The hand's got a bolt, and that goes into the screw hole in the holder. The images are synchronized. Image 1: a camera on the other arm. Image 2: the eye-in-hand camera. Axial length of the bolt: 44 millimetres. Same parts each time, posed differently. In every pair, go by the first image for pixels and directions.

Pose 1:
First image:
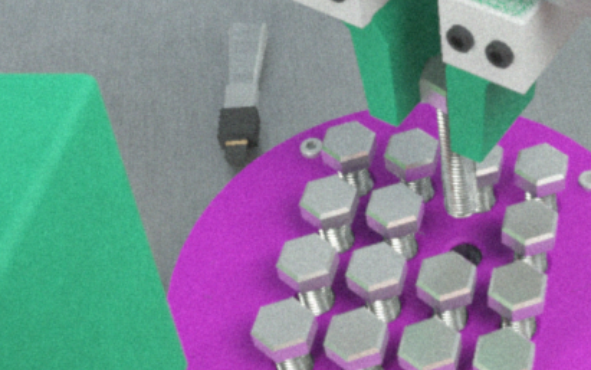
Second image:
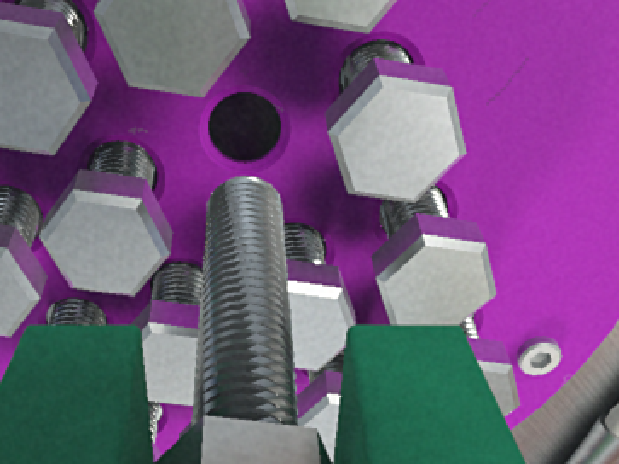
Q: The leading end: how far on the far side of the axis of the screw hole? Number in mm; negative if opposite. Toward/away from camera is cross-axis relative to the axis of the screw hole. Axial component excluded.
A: 0.0

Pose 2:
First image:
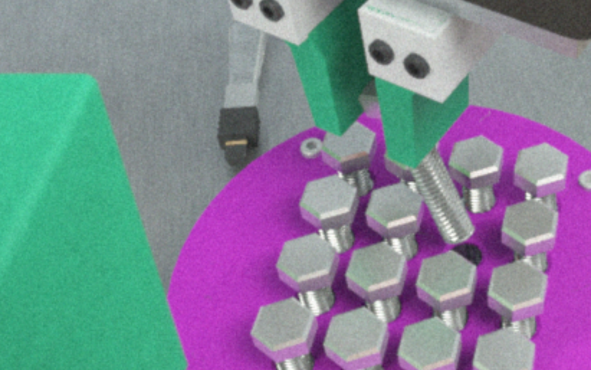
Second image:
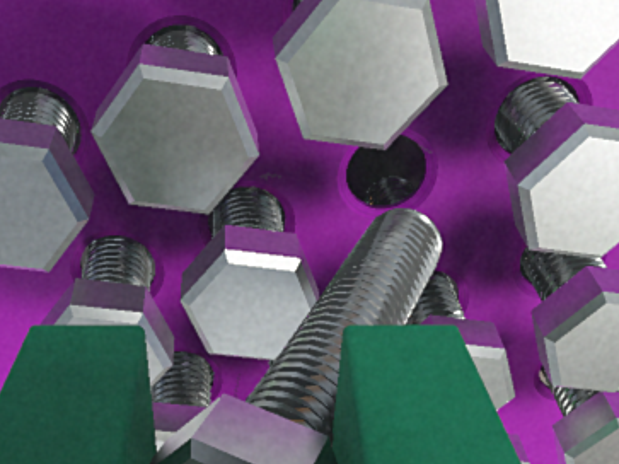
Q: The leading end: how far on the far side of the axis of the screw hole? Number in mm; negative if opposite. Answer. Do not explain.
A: -1.9

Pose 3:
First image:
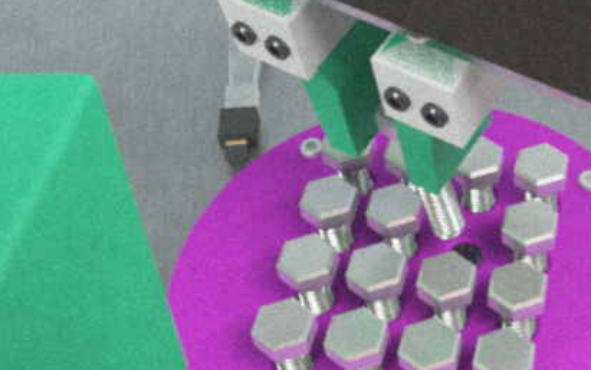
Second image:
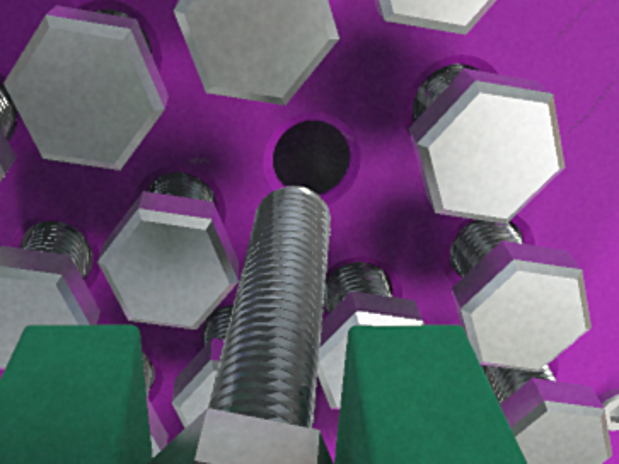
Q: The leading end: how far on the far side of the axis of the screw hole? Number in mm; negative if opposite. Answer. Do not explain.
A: -0.2

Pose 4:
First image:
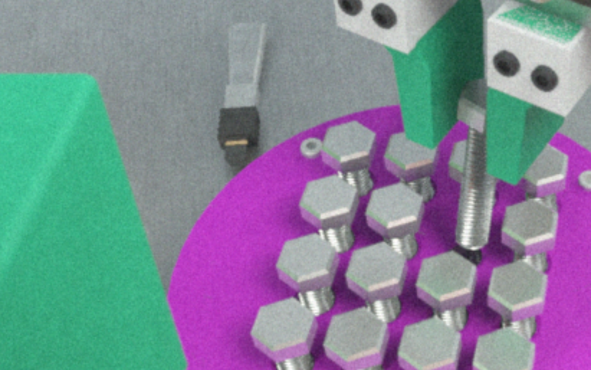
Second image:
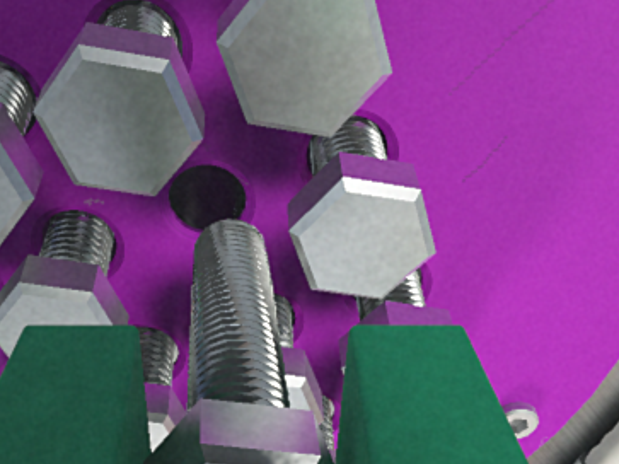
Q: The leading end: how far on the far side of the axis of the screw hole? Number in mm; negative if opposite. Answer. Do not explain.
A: -2.1
